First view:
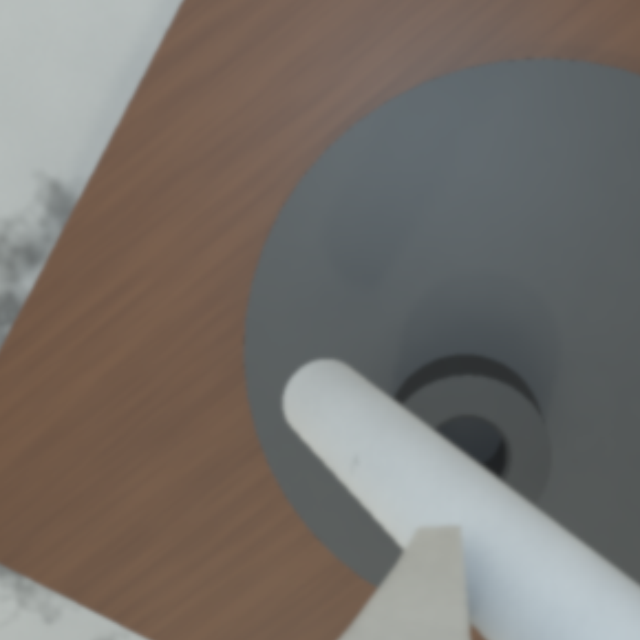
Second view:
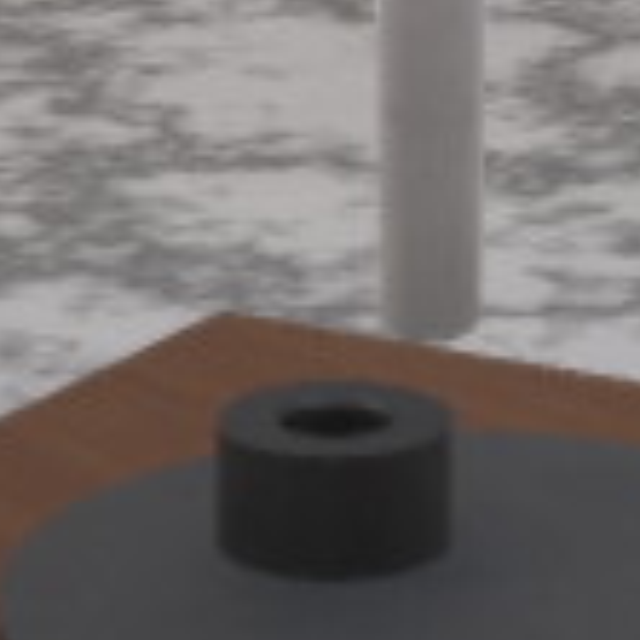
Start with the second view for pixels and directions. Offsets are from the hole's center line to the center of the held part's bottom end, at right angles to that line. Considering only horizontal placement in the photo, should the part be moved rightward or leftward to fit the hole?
It should be moved leftward.

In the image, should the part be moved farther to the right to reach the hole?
No

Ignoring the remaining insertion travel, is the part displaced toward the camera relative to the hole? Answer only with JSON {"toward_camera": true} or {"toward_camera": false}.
{"toward_camera": false}

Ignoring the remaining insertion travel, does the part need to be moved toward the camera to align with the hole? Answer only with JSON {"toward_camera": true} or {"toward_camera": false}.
{"toward_camera": true}

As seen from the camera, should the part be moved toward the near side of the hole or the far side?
near

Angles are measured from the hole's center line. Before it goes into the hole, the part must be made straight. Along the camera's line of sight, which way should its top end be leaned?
Away from the camera

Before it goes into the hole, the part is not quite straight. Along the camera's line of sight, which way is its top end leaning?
Toward the camera
